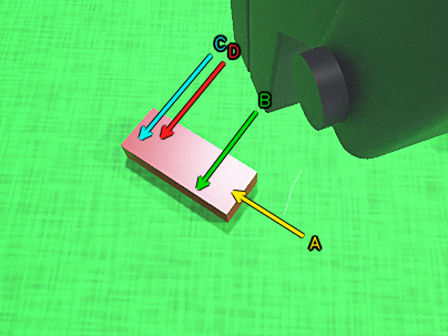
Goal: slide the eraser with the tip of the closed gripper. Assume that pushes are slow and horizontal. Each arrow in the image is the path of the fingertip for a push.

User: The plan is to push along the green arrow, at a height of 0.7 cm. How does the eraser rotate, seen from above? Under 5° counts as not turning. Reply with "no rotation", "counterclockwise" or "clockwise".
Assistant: clockwise
